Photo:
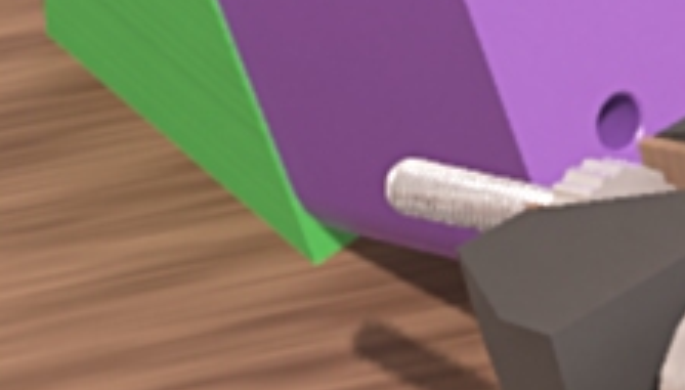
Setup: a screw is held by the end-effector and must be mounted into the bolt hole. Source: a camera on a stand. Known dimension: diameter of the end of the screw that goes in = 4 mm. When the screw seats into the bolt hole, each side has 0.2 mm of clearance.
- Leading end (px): (407, 186)
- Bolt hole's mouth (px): (620, 122)
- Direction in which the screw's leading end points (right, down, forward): [-0.58, -0.19, 0.80]
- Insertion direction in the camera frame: [-0.58, -0.19, 0.80]
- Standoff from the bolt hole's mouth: 6 mm
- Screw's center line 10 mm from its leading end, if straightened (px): (493, 205)
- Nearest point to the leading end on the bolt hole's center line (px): (671, 132)
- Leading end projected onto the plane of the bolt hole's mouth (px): (358, 174)
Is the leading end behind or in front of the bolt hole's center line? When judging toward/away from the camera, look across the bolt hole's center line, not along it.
In front
